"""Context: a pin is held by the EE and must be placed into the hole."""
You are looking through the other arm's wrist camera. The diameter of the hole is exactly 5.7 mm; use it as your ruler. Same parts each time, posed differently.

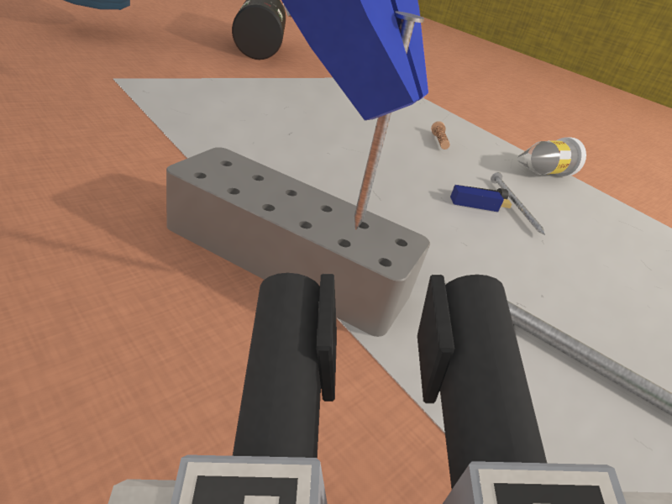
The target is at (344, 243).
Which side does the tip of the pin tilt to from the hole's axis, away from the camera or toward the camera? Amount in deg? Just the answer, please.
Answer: Toward, 1°

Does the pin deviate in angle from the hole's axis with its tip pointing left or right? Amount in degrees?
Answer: Right, 1°

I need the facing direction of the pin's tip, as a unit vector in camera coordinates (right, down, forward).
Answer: [-0.18, 0.81, 0.56]

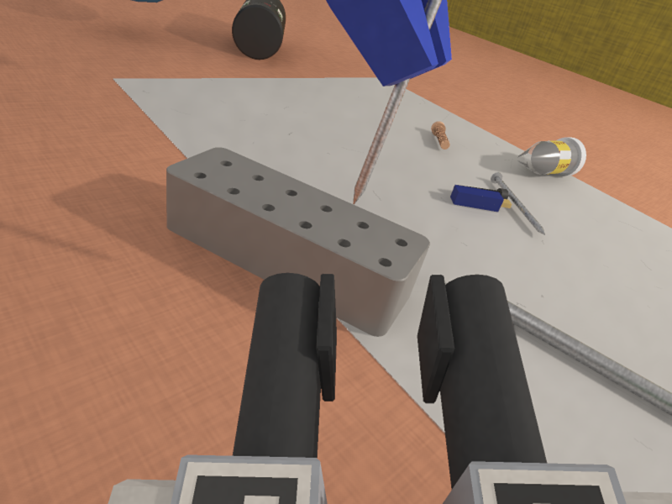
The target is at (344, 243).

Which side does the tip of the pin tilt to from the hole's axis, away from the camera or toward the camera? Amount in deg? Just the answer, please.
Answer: Toward, 12°

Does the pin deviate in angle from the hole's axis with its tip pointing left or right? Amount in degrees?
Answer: Left, 7°

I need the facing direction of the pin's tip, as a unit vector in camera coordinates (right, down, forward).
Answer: [-0.34, 0.85, 0.39]

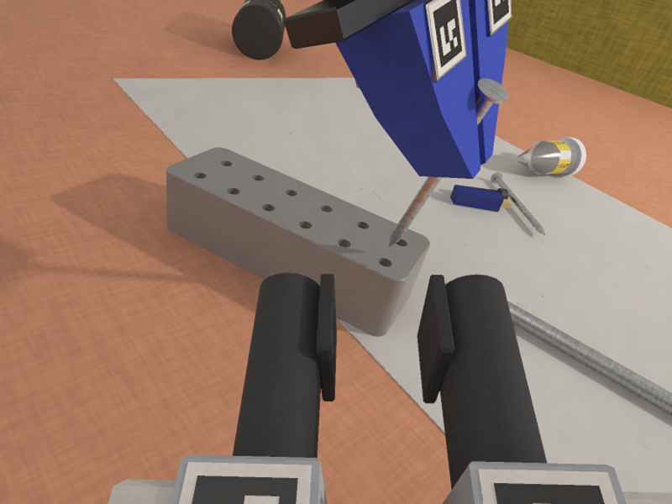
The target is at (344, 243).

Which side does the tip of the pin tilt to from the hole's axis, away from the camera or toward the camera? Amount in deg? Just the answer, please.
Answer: Away, 18°

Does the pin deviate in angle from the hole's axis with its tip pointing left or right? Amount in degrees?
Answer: Left, 9°

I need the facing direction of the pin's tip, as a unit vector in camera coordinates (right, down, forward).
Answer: [-0.27, 0.54, 0.80]

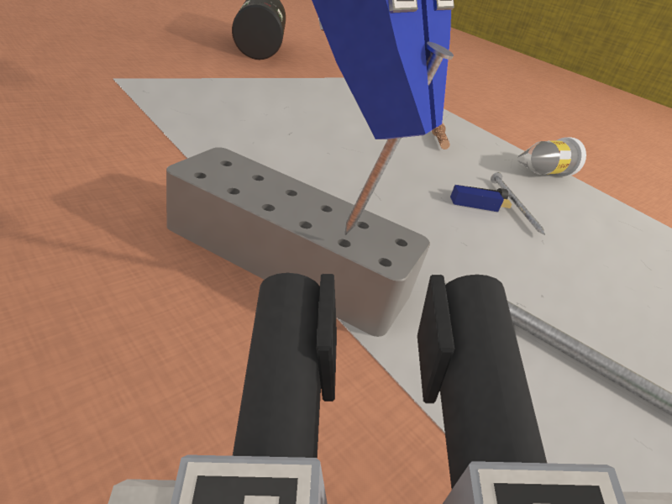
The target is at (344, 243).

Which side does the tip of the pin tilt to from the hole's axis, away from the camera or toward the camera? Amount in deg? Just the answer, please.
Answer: Away, 3°

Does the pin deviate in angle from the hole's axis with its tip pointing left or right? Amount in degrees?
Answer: Left, 10°

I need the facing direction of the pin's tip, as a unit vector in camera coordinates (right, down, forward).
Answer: [-0.36, 0.71, 0.61]

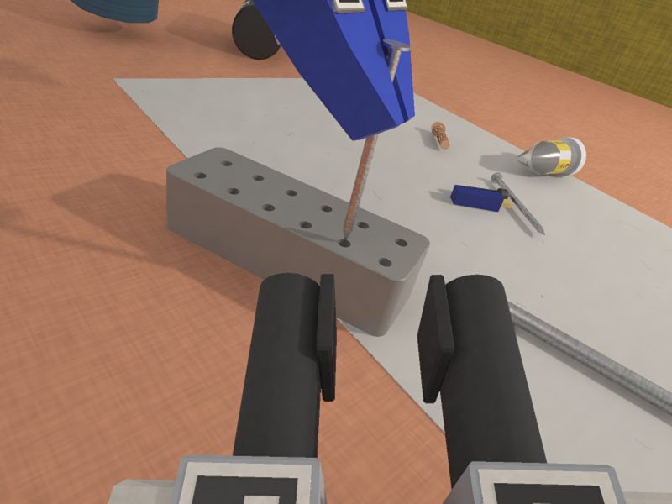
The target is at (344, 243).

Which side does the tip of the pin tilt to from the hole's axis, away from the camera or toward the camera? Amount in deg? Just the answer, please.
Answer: 0°

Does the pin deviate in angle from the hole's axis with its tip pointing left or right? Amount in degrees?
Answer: 0°

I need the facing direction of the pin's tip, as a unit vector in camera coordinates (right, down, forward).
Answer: [-0.20, 0.80, 0.57]

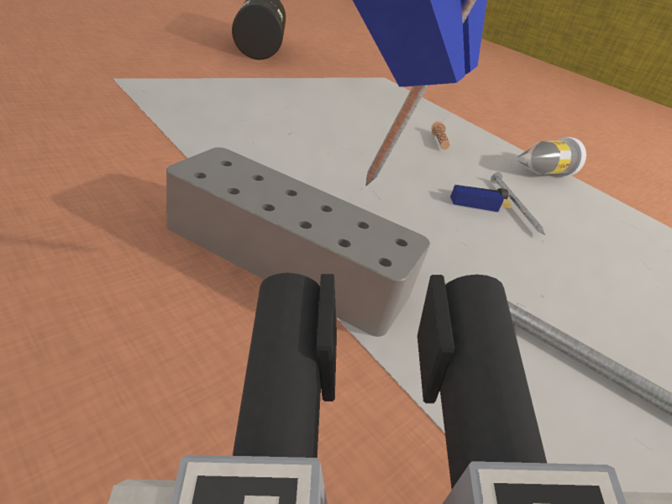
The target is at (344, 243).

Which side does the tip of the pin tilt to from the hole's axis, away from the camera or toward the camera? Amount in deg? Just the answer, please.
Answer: Away, 16°

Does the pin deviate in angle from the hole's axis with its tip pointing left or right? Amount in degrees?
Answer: Left, 10°

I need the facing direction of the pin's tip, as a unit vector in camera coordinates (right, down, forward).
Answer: [-0.32, 0.57, 0.76]

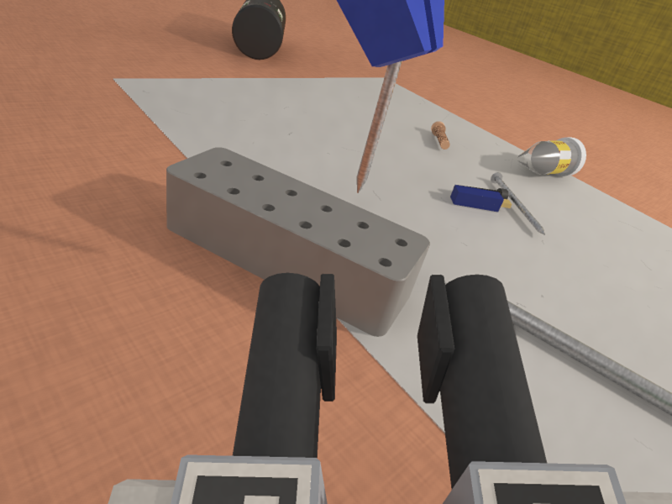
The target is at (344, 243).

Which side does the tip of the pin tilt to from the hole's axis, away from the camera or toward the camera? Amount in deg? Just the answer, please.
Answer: Toward, 3°

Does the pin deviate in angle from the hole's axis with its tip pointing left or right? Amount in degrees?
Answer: Left, 1°

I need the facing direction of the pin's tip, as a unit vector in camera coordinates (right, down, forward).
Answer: [-0.23, 0.82, 0.52]

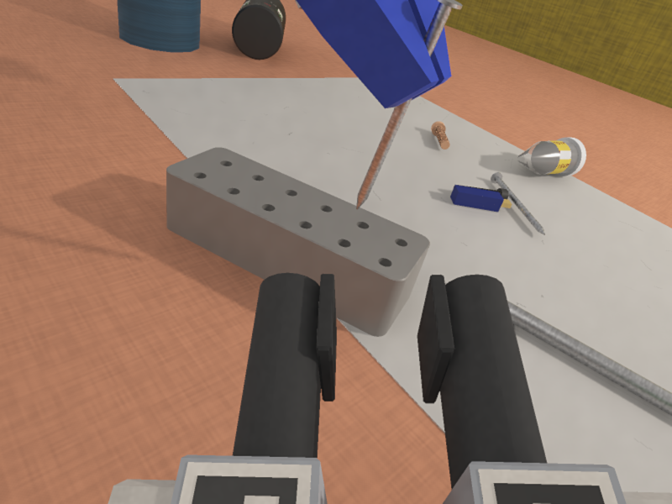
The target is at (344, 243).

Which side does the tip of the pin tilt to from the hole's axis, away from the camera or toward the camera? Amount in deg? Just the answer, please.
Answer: Away, 3°

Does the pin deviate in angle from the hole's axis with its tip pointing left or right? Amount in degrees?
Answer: Left, 7°

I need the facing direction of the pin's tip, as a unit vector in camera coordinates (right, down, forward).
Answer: [-0.32, 0.73, 0.60]
